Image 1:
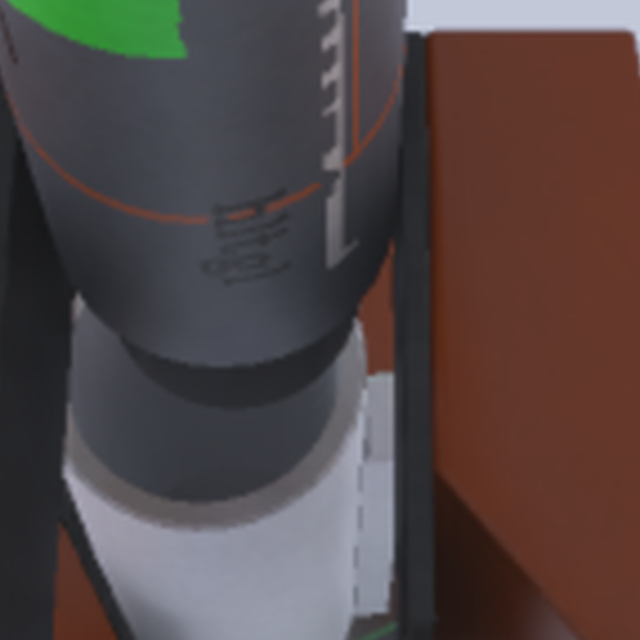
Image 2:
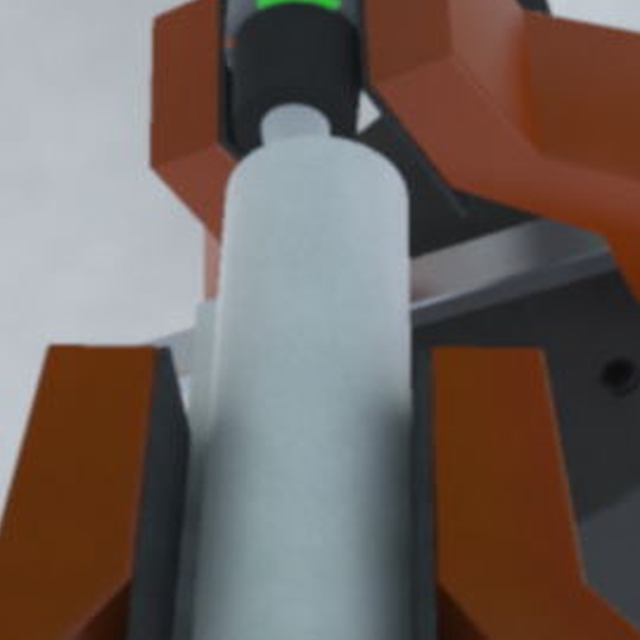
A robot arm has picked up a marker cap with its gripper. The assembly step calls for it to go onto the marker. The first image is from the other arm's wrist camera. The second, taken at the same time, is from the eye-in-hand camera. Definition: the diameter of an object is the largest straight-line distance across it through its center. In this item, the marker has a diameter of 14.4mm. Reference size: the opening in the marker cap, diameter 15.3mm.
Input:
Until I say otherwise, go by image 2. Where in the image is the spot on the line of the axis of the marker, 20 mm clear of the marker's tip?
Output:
x=285, y=346
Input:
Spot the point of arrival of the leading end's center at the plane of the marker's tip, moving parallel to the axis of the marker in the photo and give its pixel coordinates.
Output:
x=317, y=183
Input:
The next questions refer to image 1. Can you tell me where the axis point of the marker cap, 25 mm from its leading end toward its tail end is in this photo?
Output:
x=220, y=486
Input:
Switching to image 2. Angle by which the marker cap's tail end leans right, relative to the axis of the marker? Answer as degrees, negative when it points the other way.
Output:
0
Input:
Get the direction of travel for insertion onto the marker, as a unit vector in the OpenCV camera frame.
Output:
[0.01, -0.88, 0.48]
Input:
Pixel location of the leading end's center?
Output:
x=317, y=199
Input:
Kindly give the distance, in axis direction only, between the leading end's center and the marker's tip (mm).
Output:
2 mm
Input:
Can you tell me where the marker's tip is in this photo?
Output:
x=293, y=183
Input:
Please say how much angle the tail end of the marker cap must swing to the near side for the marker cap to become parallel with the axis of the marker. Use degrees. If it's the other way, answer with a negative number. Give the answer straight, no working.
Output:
-1
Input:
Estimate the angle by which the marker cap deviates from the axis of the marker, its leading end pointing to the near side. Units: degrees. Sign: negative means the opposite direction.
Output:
-1
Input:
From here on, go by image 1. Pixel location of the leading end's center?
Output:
x=202, y=368
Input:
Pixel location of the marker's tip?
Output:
x=241, y=337
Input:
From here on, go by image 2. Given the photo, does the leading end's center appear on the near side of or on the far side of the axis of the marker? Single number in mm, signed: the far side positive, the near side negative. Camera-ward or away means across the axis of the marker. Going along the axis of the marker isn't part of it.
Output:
0
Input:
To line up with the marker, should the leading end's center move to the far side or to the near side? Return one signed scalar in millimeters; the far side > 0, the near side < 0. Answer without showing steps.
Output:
0
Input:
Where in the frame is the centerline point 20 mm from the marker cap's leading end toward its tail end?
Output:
x=312, y=362
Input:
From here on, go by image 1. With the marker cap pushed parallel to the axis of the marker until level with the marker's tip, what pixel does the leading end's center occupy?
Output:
x=200, y=356
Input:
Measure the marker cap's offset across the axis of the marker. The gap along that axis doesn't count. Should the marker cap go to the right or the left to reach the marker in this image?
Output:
The right
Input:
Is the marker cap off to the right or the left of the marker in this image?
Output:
The left
